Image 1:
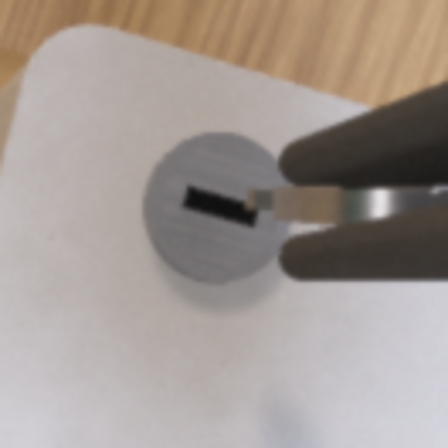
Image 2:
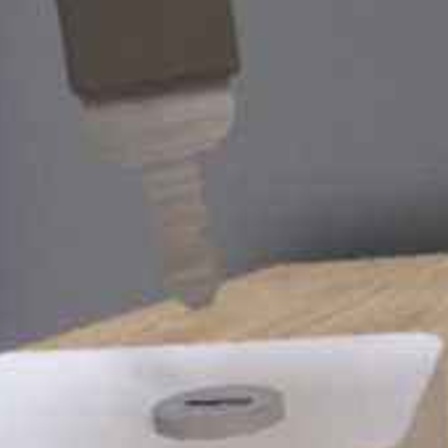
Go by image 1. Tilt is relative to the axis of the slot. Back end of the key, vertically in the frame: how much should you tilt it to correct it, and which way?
8°, up

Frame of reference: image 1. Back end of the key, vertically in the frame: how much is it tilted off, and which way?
8°, down

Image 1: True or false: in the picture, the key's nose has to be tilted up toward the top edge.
False

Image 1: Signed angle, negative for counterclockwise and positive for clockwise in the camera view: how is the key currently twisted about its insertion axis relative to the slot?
-15°

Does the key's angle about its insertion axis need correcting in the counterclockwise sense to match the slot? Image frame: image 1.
No.

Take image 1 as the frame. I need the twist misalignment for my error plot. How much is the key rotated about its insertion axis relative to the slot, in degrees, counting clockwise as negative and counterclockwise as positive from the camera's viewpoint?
15°

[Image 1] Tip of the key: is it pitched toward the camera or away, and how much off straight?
Toward, 3°

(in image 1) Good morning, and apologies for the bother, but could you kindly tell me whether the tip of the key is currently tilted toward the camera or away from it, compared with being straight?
Toward

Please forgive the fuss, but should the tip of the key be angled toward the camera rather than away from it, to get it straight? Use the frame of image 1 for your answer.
No
